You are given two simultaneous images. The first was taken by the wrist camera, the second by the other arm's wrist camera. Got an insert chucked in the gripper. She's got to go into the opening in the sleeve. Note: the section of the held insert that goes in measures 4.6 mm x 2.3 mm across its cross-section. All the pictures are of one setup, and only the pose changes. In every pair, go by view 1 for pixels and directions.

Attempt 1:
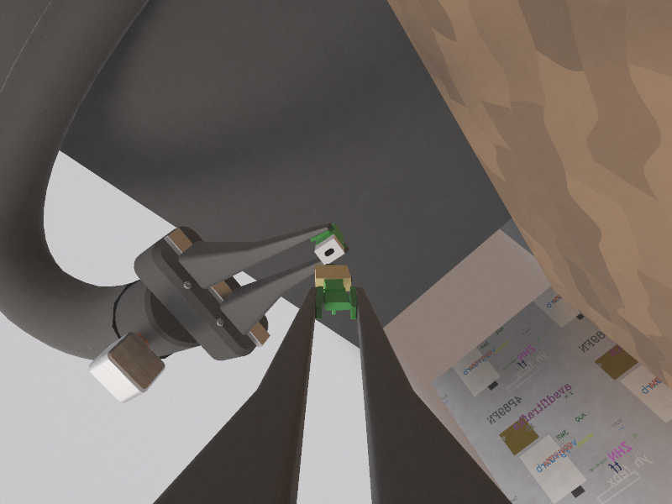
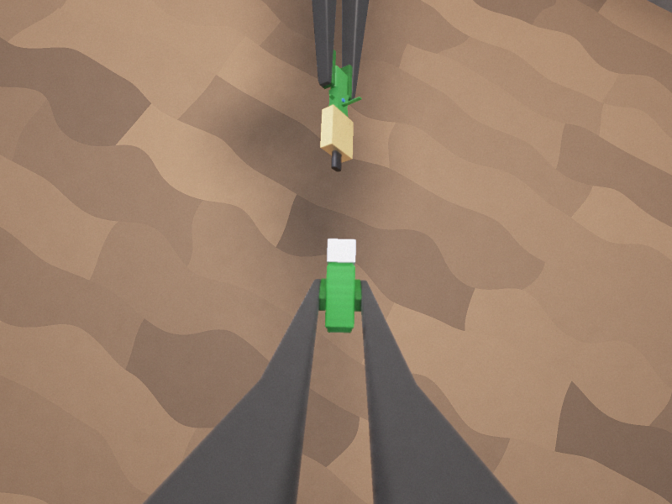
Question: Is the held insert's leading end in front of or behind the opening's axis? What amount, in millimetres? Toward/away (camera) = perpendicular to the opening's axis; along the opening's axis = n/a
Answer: in front, 3.9 mm
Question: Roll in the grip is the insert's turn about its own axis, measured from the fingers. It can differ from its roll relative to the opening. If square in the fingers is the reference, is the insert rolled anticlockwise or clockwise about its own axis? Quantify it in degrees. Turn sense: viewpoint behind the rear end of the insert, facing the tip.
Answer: clockwise, 0.2°
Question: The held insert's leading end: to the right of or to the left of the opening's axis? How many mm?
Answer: right, 0.6 mm
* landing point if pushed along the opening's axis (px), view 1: x=331, y=244

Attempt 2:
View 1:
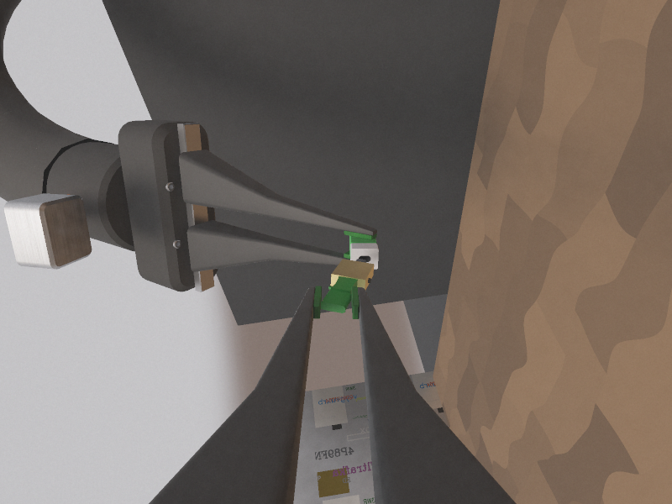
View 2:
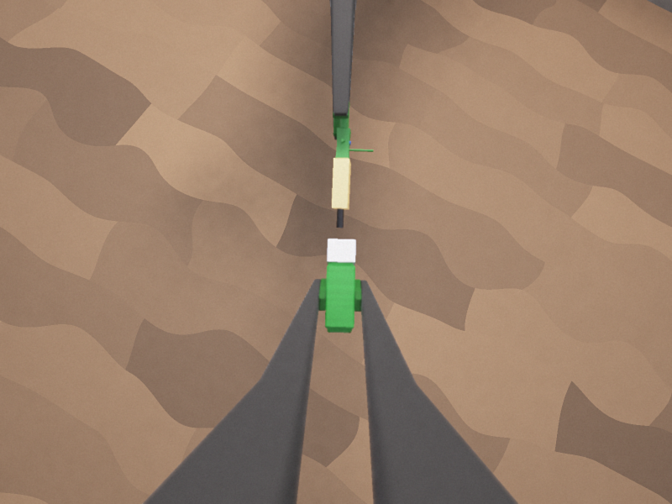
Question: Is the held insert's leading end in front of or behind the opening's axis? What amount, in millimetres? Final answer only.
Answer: in front, 1.0 mm
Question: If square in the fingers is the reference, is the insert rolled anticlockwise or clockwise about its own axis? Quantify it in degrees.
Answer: clockwise, 3.0°
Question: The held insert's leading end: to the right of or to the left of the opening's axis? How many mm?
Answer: left, 1.5 mm
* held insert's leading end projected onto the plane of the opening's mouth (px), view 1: x=360, y=257

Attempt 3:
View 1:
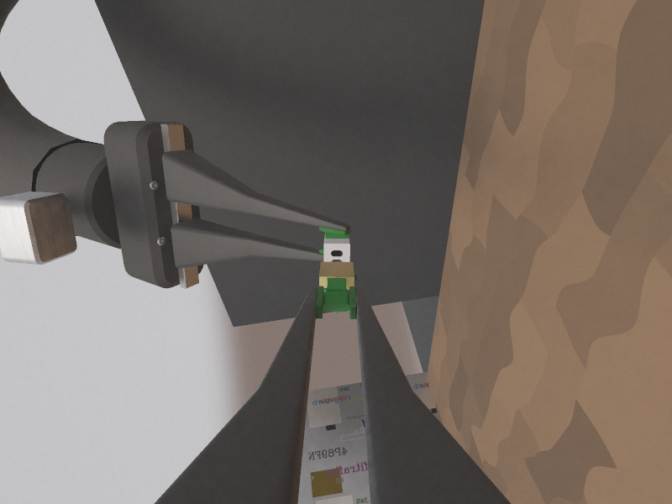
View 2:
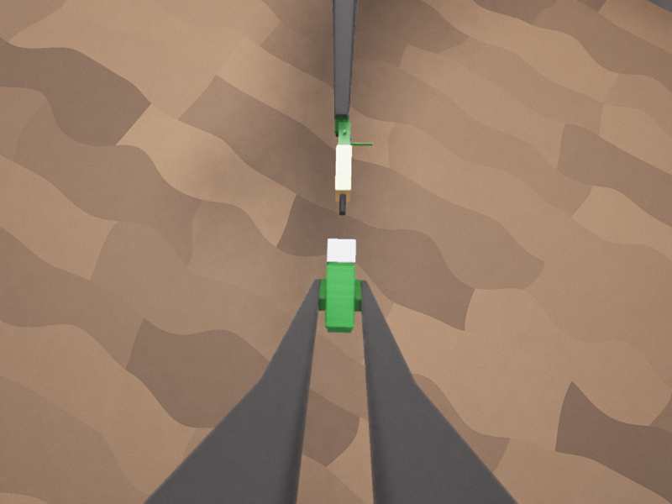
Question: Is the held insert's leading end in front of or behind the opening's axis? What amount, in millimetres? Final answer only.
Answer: 0.0 mm
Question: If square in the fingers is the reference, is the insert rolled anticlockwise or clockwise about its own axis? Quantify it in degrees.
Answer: 0.0°
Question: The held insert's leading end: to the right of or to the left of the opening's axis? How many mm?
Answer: 0.0 mm
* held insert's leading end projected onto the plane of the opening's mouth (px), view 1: x=336, y=253

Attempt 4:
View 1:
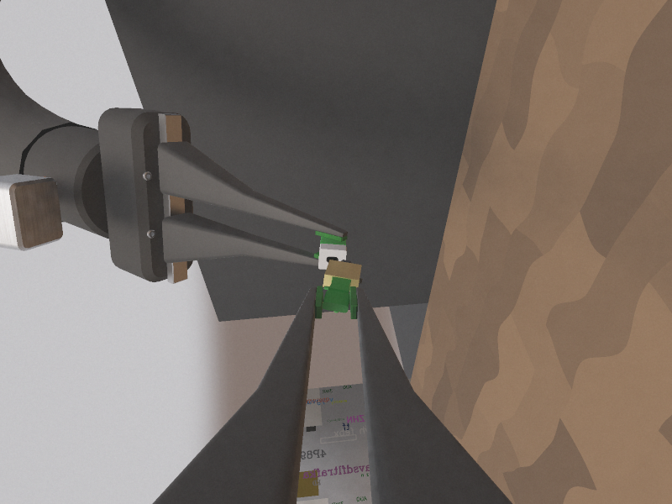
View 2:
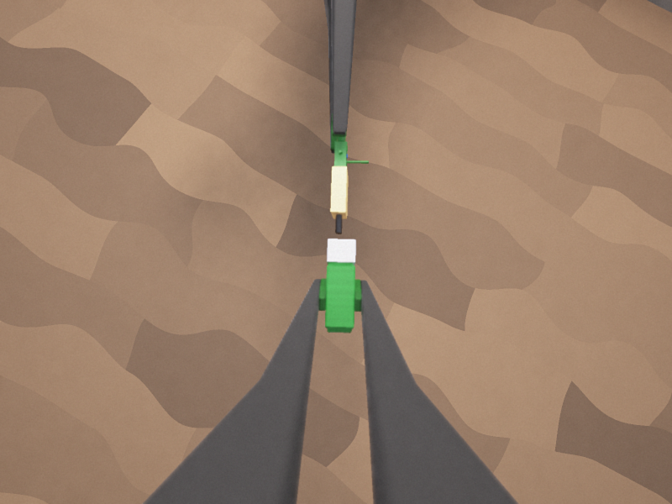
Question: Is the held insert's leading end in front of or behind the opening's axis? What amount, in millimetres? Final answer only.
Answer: in front, 0.7 mm
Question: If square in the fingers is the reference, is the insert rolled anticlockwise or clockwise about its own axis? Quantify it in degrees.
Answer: clockwise, 7.2°
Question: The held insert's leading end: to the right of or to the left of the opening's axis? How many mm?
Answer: right, 6.0 mm
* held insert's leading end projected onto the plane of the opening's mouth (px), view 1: x=346, y=258

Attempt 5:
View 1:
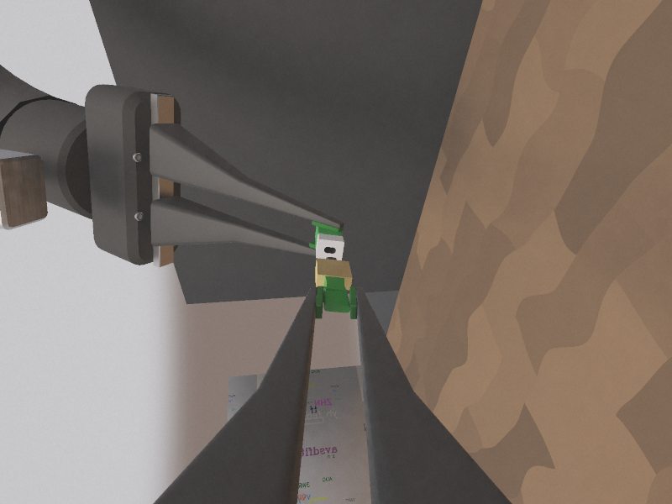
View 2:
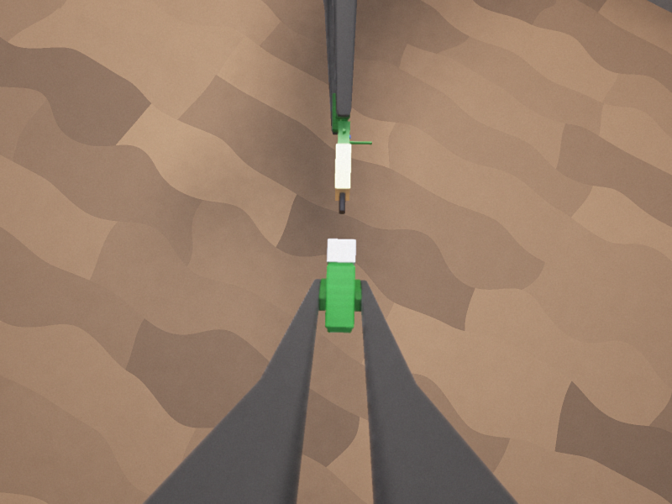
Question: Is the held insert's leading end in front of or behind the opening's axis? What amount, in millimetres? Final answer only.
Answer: in front, 0.2 mm
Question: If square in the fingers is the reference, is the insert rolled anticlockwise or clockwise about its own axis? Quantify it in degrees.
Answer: clockwise, 7.3°
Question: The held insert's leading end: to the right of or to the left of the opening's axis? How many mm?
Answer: 0.0 mm
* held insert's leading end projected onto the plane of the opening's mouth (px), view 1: x=330, y=249

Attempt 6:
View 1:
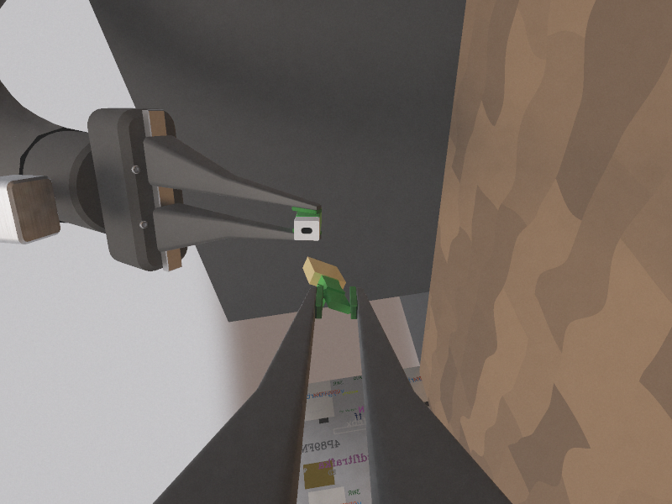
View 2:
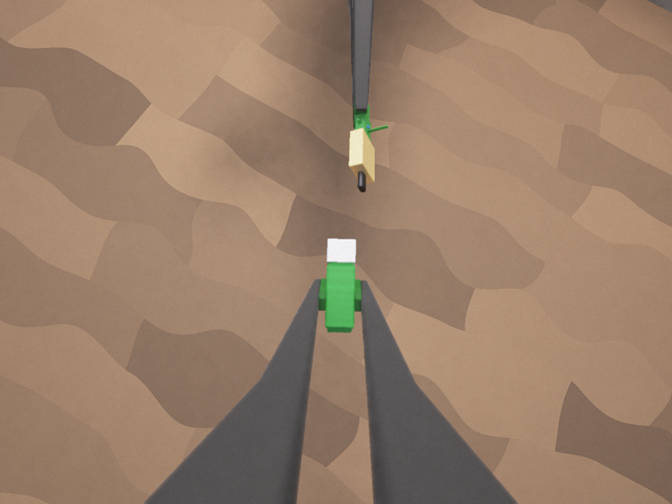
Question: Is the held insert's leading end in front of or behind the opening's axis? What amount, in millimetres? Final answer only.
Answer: behind, 5.7 mm
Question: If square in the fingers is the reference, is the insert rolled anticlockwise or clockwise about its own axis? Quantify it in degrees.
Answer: clockwise, 24.1°
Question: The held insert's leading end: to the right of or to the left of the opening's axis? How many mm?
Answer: right, 6.9 mm
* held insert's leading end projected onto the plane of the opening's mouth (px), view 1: x=319, y=245
